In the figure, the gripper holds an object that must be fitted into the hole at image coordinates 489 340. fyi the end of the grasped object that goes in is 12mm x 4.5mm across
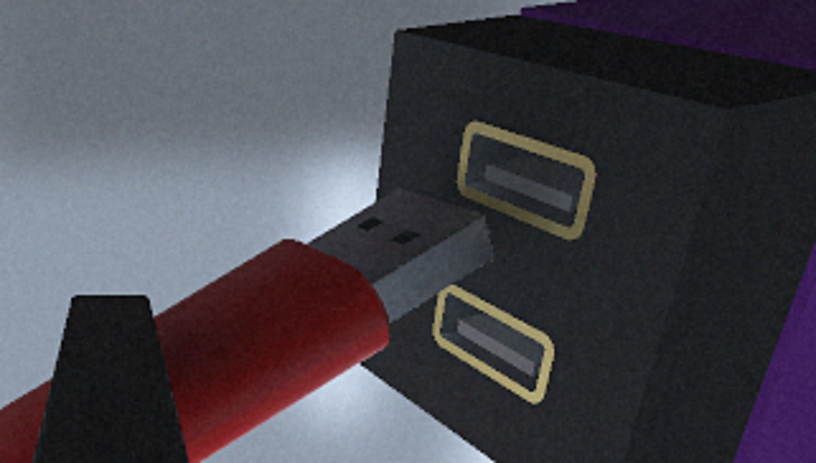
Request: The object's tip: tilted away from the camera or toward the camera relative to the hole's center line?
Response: toward
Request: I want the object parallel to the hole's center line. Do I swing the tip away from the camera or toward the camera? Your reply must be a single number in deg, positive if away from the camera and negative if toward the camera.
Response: 12
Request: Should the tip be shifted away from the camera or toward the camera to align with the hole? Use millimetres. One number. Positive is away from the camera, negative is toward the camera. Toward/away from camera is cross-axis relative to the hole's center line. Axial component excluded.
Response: 1.8
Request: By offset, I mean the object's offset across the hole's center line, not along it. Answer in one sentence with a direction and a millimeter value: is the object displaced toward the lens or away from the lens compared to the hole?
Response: It is displaced 1.8 mm toward the lens.
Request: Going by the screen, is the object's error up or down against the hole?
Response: The error is up on the screen.
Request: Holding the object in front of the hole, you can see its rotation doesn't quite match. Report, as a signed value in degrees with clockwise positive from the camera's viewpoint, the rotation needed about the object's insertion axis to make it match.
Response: +8 degrees
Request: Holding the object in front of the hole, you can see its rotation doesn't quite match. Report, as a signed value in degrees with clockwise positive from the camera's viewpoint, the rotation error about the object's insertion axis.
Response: -8 degrees
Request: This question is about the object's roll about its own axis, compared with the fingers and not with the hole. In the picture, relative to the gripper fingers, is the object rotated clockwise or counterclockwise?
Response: It's rotated counterclockwise.
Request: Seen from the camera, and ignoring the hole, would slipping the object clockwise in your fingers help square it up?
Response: Yes
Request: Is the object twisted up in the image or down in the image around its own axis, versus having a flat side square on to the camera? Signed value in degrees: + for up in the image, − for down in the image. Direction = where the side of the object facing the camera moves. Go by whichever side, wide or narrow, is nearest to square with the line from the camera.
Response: -31
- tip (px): [445, 220]
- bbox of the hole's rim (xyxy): [439, 290, 546, 394]
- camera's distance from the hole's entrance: 9.2 cm
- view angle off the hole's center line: 49°
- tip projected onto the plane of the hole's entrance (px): [472, 214]
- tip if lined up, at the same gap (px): [462, 347]
